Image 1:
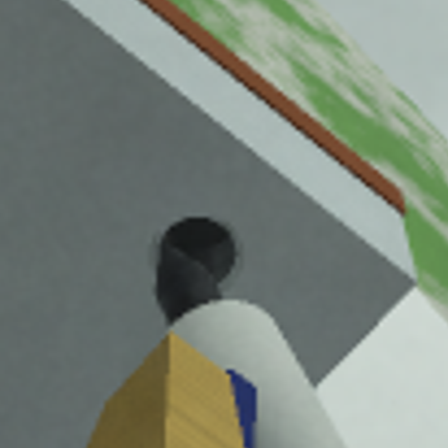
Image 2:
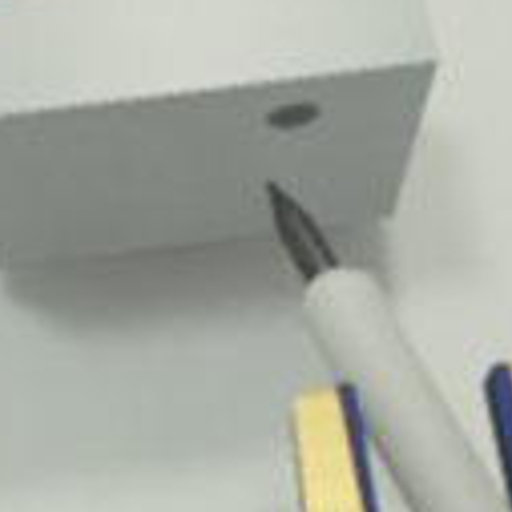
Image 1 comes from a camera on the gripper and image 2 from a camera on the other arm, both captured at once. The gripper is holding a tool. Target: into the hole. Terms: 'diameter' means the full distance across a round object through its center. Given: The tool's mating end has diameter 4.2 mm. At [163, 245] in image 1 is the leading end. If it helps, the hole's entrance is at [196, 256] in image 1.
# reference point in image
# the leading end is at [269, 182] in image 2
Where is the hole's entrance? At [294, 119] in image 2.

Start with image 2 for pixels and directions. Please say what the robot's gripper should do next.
Swing the tool's rear end 18° left and 3° to the far side, pivoting on its leading end. Shift the tool 4 mm right and 2 mm to the far side. Then push it straight in.
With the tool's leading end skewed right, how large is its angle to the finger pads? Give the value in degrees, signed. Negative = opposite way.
-17
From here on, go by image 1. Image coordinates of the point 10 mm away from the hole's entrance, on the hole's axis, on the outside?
[191, 308]
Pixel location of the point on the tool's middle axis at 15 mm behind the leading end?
[216, 352]
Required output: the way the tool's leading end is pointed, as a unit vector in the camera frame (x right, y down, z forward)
[-0.29, -0.48, 0.83]
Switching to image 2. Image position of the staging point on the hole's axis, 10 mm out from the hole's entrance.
[309, 200]
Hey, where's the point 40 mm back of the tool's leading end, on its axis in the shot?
[451, 496]
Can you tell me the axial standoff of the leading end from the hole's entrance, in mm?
8 mm
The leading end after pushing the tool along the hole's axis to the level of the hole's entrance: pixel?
[257, 117]
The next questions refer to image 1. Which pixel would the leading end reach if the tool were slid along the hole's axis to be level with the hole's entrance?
[169, 207]
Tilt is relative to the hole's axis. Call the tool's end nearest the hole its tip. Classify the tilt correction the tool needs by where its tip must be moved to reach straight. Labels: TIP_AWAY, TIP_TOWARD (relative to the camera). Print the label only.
TIP_AWAY
